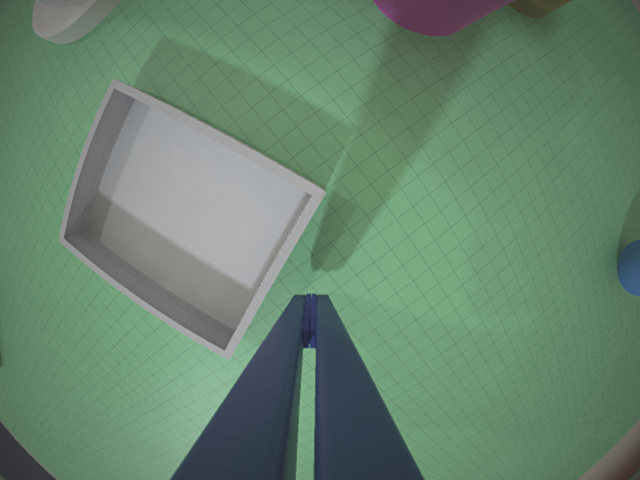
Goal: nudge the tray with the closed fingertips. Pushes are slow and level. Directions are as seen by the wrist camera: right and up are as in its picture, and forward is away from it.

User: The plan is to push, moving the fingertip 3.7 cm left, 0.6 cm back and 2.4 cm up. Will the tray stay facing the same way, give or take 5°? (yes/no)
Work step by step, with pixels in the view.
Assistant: The push goes from (311, 301) to (228, 249).
In the view, it goes mostly left.
The center of mass is at (173, 214). Projected to the push's height, it's at (169, 215).
The push's line passes through the center of mass.
Pushing left, through the center of mass, slides it with almost no turn.
Answer: yes

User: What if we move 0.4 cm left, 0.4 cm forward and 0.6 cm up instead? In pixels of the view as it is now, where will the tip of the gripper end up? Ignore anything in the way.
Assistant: (303, 287)

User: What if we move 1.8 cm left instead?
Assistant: (273, 300)
